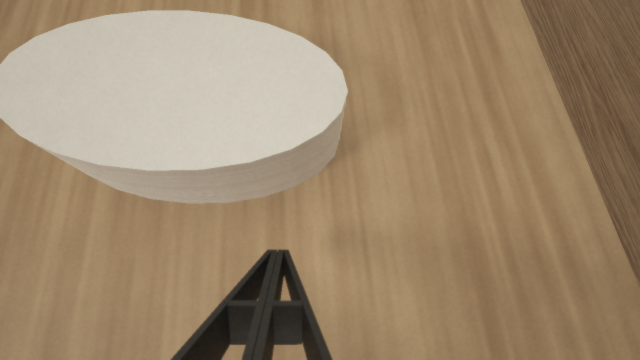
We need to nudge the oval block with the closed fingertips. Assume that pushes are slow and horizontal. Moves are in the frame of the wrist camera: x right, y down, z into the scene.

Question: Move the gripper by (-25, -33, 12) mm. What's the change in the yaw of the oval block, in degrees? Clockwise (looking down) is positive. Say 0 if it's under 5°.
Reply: 0

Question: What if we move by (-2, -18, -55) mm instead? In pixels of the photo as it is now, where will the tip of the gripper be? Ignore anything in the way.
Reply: (207, 230)
